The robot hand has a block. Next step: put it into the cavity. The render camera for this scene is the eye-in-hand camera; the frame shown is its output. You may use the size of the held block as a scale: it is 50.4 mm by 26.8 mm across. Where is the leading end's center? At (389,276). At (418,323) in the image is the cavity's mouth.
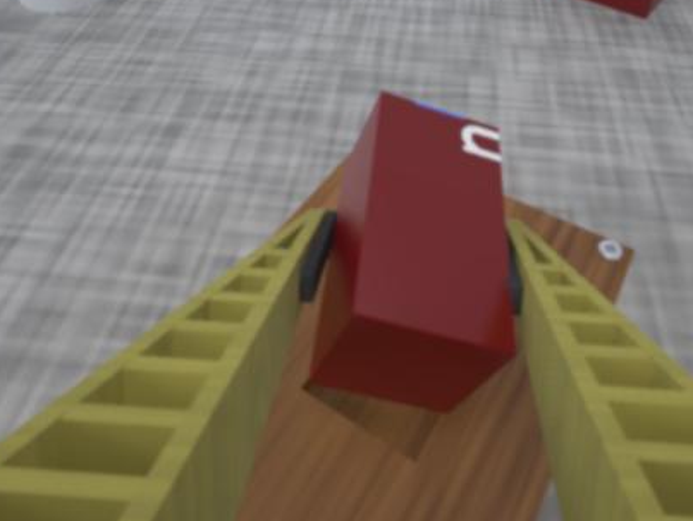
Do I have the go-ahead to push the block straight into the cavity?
No. Tilt the block's rear end 20° to the left and 3° away from the viewer, pivoting on its leading end. Turn it 27° clockwise, as seen from its rear end. Move the block 6.7 mm to the right. Then slide it straight in.

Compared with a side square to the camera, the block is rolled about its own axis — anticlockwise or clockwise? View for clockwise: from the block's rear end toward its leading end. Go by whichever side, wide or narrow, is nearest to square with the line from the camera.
anticlockwise

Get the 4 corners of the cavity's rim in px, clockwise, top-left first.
(419,222), (518,269), (415,463), (300,388)

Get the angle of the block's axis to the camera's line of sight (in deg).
36

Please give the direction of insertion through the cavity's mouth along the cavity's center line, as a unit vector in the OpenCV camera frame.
[-0.01, 0.76, 0.65]

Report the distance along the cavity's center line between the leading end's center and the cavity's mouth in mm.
17.4 mm

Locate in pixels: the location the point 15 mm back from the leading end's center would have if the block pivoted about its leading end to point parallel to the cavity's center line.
(389,231)

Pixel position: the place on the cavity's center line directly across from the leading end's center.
(420,279)

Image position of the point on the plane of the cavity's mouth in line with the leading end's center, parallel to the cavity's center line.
(388,321)
